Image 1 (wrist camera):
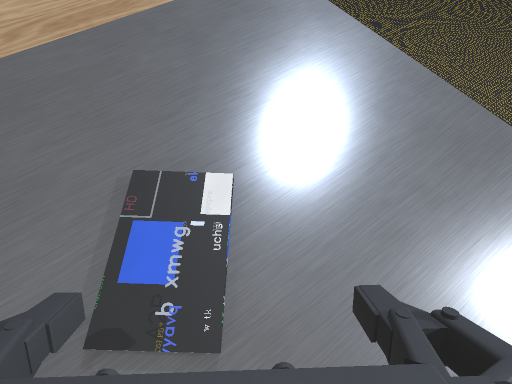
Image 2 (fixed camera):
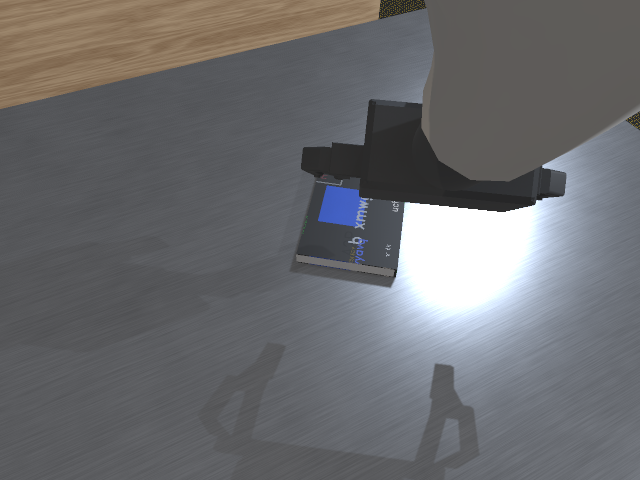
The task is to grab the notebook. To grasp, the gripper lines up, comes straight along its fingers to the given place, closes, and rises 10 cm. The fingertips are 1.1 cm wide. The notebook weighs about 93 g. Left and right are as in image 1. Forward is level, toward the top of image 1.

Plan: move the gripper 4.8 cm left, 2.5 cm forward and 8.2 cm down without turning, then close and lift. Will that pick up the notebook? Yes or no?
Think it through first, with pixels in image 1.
Open fingertips: (86, 277) and (238, 274)
Their height above the table: 0.9 cm
Way in: clear.
The fingers overlap it by 0.8 cm from their tips.
Width at the pads: 8.2 cm
Once gripped, the pads press on it about 5° from head-on.
Weight: about 93 g
Center of mass: (171, 249)
The pads can hold that.
Answer: Yes

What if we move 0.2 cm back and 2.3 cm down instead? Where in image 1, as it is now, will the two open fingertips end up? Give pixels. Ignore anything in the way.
(109, 315) and (336, 309)

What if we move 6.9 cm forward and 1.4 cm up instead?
(113, 137) and (338, 136)
